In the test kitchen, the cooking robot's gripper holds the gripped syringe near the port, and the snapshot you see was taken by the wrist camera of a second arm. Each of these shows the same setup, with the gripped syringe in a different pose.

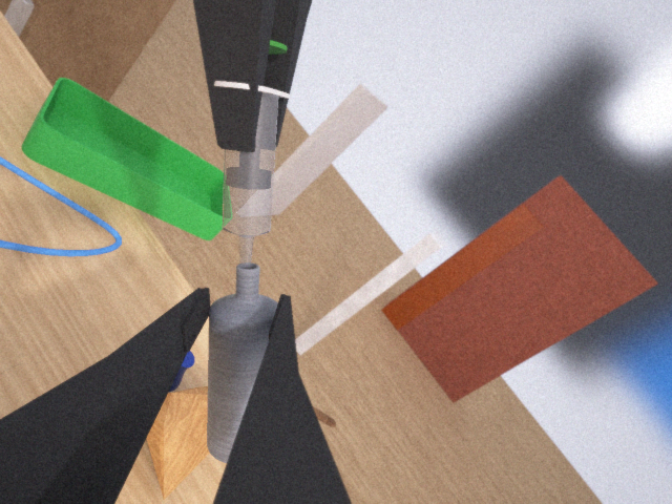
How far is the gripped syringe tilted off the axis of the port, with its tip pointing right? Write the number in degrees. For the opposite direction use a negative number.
0

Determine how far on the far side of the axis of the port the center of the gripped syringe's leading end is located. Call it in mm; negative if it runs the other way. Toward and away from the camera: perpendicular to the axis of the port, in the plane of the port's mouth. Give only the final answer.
1

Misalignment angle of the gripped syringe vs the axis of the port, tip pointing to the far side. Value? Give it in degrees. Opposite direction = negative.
0

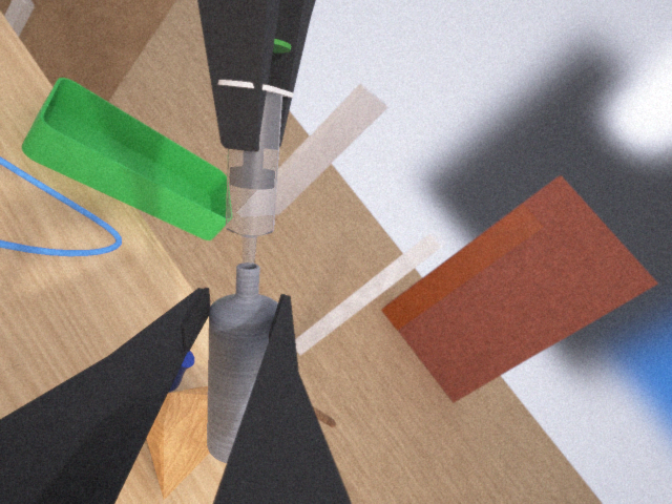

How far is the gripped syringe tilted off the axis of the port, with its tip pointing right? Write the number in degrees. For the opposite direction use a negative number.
0

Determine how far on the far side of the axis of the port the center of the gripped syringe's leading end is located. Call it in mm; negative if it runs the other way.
0

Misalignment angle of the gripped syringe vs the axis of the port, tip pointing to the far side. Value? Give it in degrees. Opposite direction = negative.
0

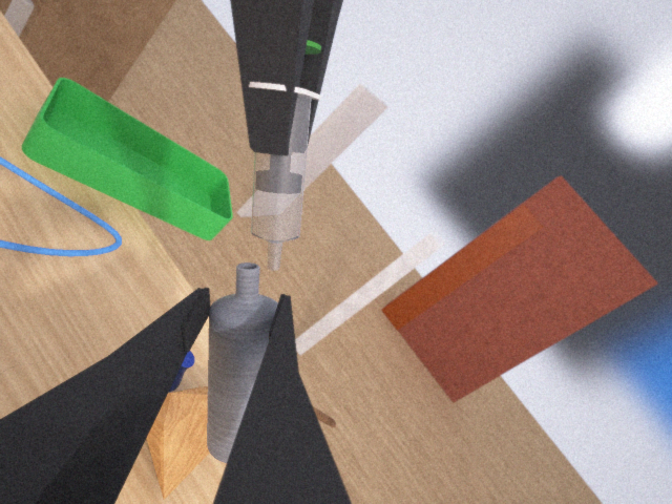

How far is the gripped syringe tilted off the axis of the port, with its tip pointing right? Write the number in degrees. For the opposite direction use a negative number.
0

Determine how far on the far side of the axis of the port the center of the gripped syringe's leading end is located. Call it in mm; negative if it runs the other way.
-6

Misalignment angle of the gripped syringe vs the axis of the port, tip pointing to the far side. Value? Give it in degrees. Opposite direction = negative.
0

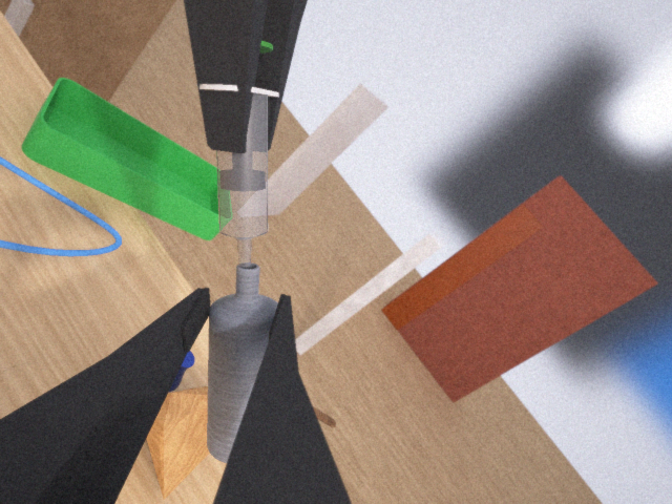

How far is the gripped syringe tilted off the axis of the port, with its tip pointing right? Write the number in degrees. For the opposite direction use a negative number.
3

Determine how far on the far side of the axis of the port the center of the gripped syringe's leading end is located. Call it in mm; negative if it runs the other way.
1

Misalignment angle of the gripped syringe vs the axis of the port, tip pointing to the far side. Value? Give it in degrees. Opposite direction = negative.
0

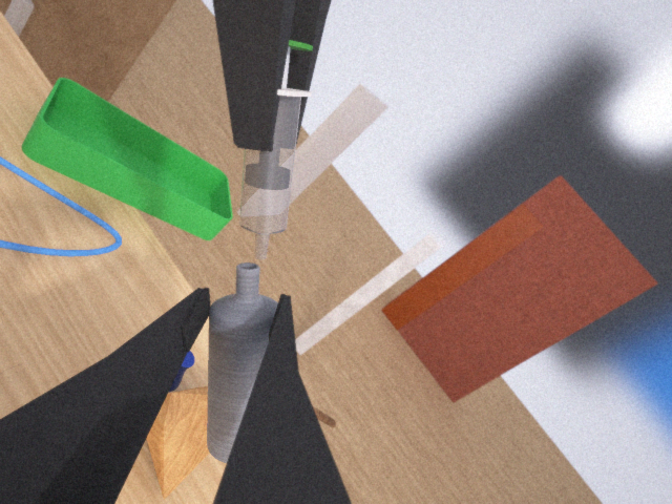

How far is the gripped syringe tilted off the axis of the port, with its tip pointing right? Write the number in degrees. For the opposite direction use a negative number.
-2

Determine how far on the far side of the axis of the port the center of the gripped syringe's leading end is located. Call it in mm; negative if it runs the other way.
4

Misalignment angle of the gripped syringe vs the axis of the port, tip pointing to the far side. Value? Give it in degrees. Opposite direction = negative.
6

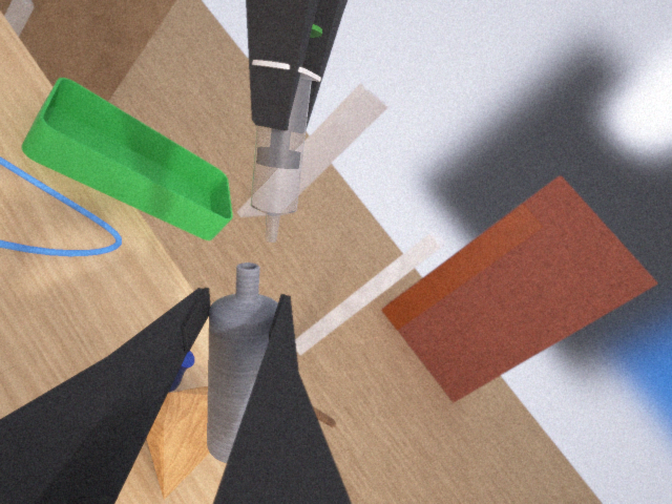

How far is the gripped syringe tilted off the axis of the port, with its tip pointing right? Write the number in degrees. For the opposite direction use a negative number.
-2

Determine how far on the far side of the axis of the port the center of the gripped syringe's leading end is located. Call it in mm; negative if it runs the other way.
7

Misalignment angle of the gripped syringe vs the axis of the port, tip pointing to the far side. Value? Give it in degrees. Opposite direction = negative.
1

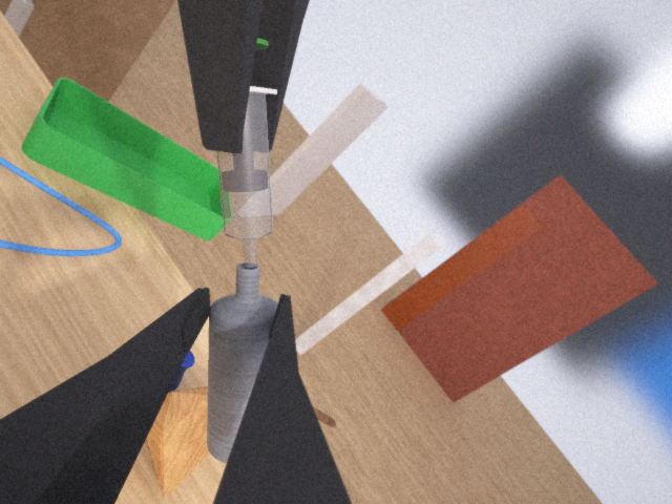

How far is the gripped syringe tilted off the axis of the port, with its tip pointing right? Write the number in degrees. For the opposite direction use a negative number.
6

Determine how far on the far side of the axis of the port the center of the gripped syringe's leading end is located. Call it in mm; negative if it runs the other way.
-1

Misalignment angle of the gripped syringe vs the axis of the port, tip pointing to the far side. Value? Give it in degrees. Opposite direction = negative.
1

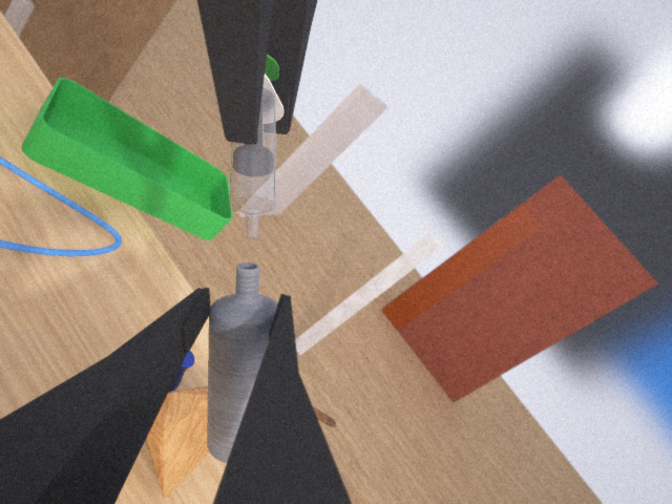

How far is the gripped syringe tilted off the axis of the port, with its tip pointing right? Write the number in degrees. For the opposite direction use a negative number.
2

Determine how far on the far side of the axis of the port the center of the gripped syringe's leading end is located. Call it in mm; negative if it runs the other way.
1

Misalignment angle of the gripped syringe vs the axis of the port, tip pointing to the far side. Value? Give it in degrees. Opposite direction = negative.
-34
